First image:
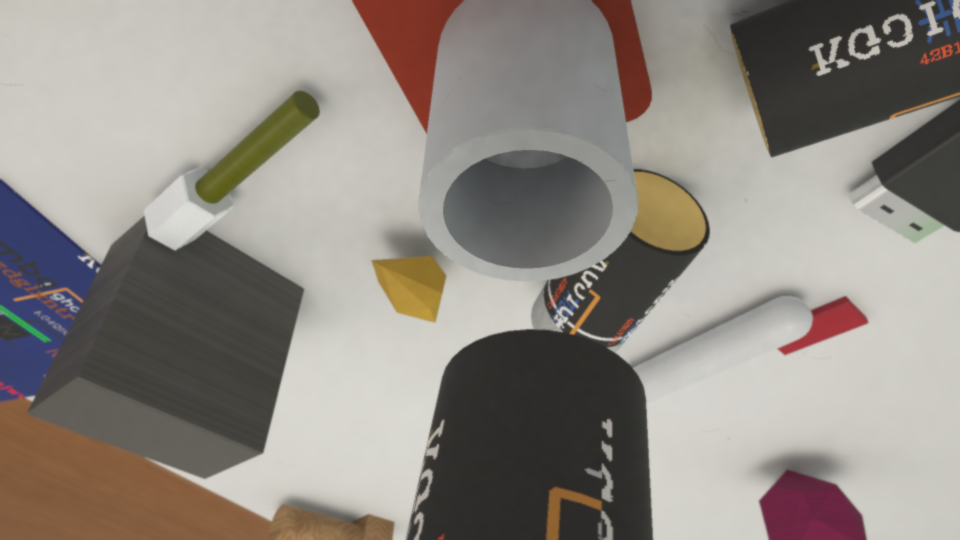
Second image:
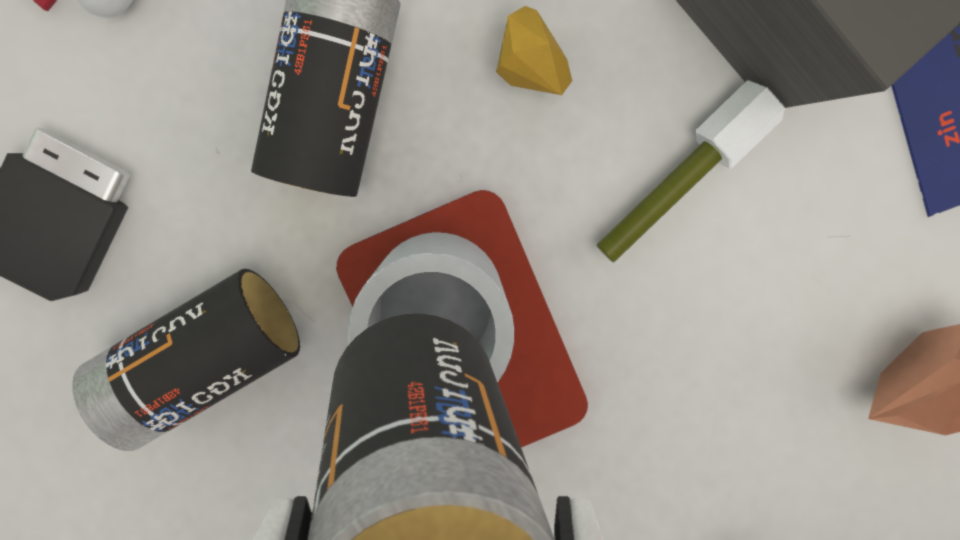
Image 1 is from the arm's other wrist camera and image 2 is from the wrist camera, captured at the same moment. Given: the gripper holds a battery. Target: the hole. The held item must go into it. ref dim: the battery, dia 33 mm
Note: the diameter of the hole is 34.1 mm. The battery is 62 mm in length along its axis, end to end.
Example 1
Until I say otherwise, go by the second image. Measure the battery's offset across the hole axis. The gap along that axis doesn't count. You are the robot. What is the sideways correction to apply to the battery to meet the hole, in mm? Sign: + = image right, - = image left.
+1.9 mm
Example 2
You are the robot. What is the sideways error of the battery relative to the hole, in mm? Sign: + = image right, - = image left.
-1.9 mm
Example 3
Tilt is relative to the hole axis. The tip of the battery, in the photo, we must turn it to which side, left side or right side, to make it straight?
right
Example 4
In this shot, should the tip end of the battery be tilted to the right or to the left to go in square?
It should be tilted to the right.
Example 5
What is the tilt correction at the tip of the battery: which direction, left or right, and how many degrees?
Right, 6°
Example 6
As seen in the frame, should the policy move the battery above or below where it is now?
Above
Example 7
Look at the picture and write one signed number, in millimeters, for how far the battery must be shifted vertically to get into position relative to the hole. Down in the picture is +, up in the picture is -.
-0.7 mm
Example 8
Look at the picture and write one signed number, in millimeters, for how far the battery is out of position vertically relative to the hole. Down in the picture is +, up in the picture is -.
+0.7 mm
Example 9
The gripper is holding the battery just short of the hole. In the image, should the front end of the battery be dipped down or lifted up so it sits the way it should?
down
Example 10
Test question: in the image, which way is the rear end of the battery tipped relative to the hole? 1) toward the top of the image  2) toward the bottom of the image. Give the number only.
2
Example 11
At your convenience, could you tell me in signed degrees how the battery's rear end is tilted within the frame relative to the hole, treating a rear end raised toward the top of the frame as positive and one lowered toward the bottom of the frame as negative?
-8°
